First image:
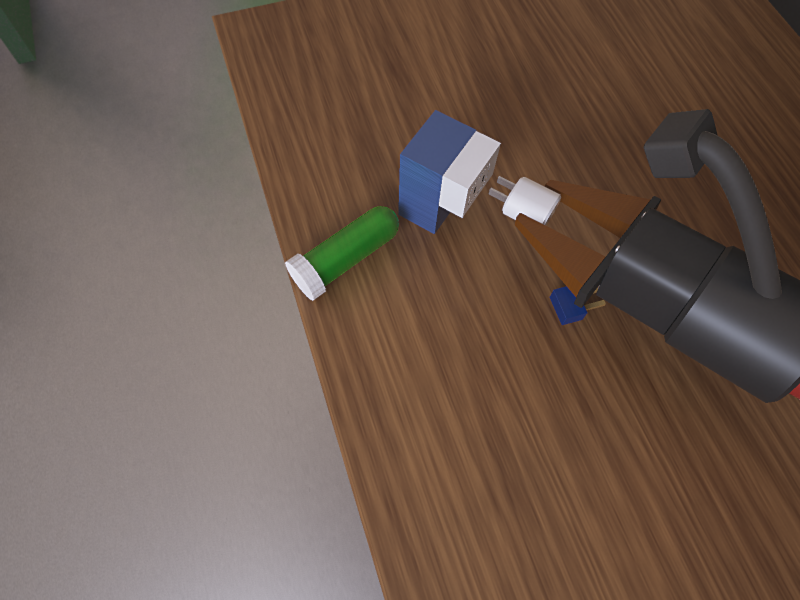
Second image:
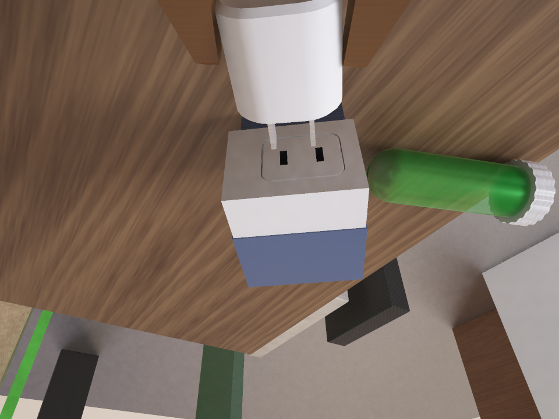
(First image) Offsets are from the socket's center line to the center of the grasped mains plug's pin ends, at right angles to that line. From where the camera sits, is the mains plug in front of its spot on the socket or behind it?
in front
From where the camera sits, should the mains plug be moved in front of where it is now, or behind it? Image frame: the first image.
behind
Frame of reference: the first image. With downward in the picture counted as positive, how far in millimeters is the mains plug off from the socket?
-4.4 mm
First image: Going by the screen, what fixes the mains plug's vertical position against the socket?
Bring it lower
